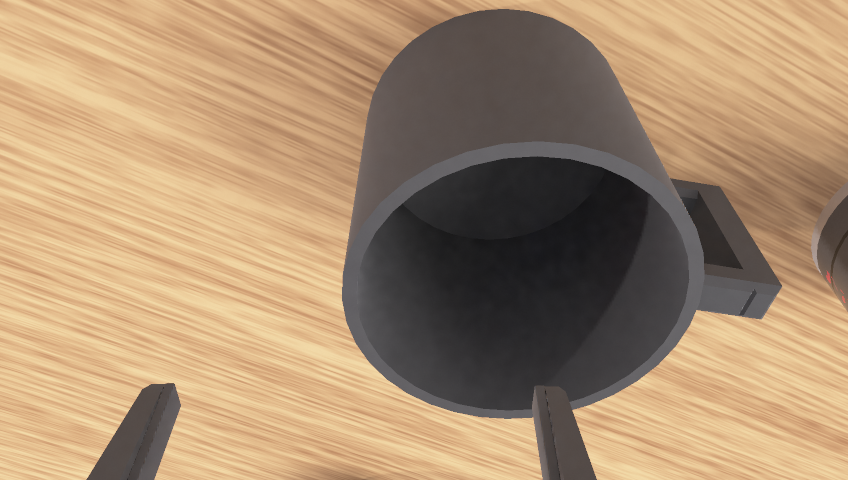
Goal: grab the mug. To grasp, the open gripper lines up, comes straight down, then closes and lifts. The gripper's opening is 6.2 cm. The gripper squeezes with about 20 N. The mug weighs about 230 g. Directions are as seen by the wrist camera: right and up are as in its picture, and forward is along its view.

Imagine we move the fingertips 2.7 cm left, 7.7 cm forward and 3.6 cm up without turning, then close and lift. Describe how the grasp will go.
It's held firmly, and lifts cleanly.

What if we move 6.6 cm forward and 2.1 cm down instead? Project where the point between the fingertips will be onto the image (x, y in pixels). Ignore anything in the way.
(379, 418)
